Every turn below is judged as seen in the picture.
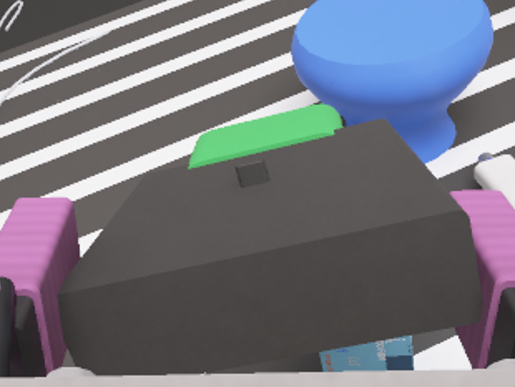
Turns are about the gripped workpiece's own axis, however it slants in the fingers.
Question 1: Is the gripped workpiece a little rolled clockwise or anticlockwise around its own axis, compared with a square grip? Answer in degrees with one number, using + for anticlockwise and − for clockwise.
15
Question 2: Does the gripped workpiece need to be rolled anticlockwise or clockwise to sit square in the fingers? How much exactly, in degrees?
Clockwise, 15°
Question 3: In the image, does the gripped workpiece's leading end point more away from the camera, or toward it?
Away
